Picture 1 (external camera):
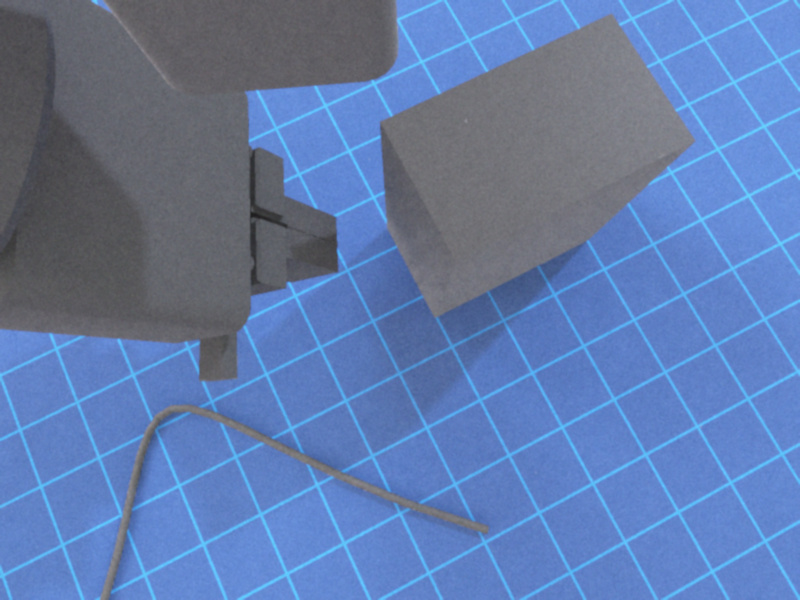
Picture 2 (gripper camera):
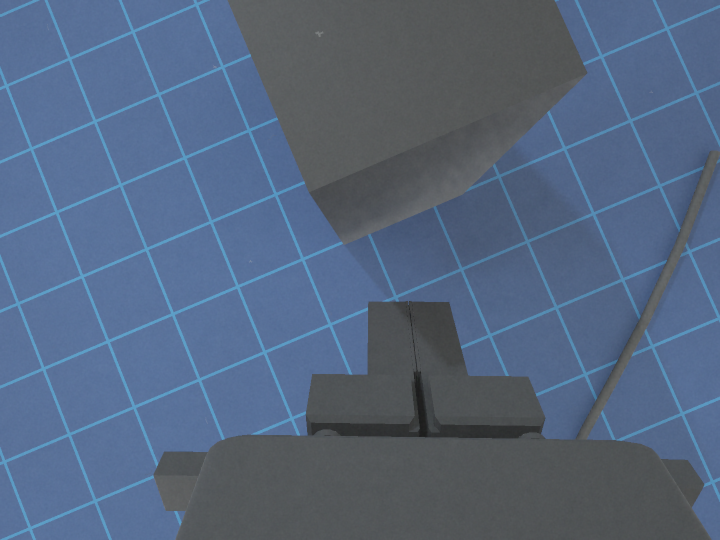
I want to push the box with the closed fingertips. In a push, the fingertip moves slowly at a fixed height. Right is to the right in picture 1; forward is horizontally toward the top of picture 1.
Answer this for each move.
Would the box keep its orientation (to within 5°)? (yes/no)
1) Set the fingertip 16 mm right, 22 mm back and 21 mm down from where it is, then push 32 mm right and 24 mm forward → yes
